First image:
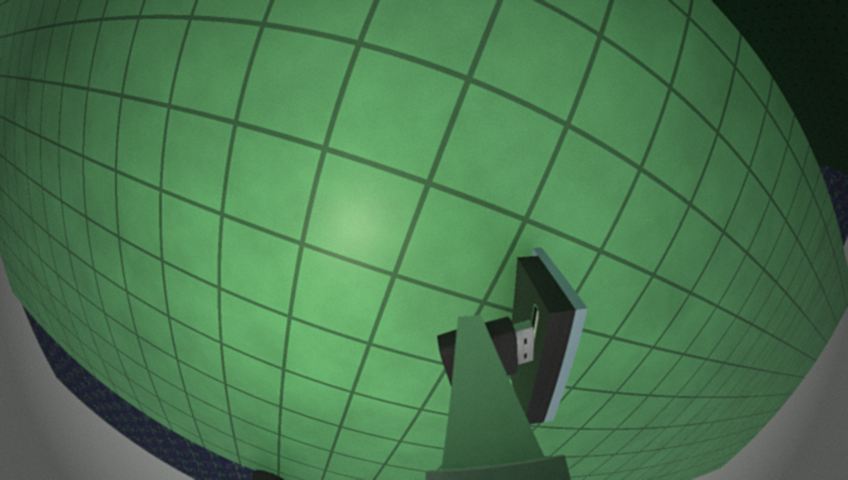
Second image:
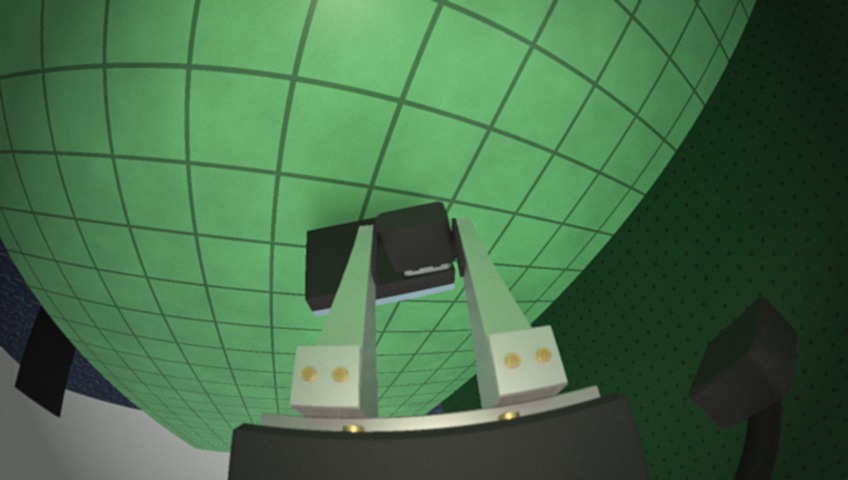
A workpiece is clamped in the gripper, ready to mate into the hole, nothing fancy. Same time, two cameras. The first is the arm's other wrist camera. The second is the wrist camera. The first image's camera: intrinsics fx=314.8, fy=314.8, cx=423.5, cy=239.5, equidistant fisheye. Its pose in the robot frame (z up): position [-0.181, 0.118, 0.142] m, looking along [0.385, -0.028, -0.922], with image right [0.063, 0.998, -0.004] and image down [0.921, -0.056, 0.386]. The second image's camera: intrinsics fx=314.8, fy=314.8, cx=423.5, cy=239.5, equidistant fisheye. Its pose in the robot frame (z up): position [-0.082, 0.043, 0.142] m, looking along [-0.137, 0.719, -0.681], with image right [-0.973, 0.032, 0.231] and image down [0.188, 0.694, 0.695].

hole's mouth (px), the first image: (533, 328)
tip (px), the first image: (531, 341)
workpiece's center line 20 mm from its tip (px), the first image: (481, 354)
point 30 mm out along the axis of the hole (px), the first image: (463, 335)
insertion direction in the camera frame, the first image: [1.00, -0.06, -0.03]
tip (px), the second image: (427, 267)
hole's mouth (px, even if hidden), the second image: (413, 256)
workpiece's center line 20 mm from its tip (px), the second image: (417, 240)
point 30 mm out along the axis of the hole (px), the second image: (409, 209)
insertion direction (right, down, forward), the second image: [0.03, 0.69, 0.72]
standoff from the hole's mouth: 4.8 mm
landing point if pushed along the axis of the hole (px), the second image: (427, 274)
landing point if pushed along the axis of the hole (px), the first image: (543, 339)
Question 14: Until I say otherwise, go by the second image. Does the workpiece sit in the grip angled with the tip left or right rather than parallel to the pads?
right
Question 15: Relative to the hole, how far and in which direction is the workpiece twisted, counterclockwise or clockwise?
It's twisted 9° clockwise.
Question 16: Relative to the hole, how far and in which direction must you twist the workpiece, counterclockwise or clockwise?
Twist it 9° counterclockwise.
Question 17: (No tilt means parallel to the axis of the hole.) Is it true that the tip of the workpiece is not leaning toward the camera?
Yes
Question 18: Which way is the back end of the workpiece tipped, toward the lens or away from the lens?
Toward the lens
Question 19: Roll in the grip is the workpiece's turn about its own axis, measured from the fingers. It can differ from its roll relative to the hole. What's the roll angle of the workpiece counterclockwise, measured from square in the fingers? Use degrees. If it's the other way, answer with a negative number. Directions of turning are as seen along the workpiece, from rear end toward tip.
0
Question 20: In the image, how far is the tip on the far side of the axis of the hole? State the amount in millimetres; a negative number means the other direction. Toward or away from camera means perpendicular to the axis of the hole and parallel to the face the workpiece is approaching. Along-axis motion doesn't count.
-11.3
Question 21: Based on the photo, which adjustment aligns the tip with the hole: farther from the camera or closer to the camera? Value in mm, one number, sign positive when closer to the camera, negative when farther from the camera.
-11.3
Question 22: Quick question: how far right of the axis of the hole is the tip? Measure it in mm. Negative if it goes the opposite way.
6.2
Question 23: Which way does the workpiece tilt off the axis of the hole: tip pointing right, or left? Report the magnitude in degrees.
10° right
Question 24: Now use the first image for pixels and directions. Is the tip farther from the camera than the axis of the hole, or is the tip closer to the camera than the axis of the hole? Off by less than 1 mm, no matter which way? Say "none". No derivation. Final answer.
closer
